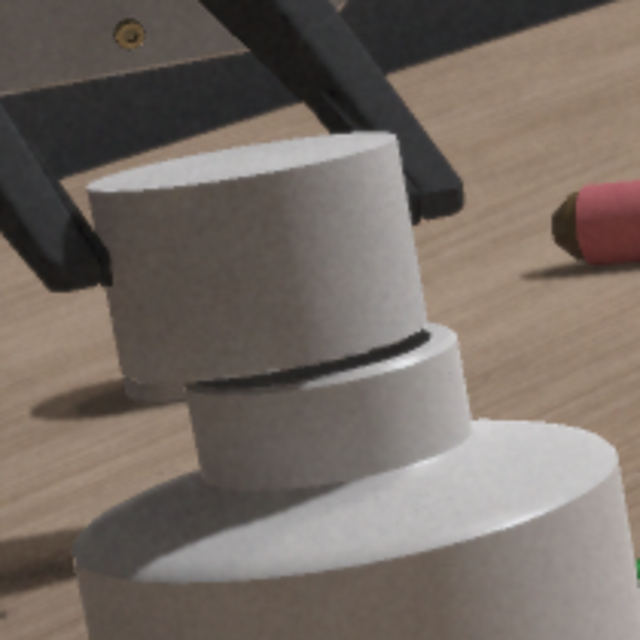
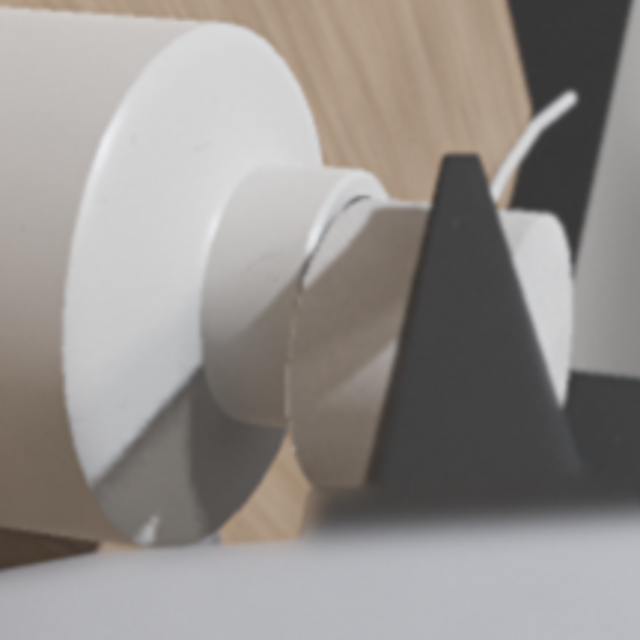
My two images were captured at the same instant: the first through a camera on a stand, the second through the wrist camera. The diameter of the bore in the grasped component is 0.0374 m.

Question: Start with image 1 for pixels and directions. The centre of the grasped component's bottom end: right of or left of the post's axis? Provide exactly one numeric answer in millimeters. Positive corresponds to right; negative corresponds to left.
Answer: -5.5
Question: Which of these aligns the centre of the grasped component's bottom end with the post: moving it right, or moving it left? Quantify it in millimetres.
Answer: right, 5.5 mm
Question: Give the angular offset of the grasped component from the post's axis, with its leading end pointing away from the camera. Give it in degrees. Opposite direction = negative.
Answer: -2
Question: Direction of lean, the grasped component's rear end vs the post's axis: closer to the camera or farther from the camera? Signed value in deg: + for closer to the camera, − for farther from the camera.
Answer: -2
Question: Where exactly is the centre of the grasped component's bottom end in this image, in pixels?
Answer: x=275, y=348
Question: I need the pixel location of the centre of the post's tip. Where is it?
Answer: x=319, y=354
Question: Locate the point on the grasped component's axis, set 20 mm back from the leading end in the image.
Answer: x=248, y=197
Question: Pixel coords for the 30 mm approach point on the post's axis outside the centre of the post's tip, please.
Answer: x=278, y=127
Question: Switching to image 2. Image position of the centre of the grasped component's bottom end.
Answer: x=355, y=346
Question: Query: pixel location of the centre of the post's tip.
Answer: x=355, y=302
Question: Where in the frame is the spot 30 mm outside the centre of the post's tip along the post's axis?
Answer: x=571, y=326
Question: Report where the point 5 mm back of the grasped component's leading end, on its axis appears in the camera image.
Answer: x=390, y=351
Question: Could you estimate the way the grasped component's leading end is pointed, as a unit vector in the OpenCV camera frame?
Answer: [-0.97, -0.10, 0.21]
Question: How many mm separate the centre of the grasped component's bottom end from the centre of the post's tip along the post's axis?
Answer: 1.3 mm
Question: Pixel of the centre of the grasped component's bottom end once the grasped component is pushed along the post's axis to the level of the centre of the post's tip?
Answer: x=346, y=345
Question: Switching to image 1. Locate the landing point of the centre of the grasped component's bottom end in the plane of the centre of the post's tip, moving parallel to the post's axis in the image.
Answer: x=277, y=357
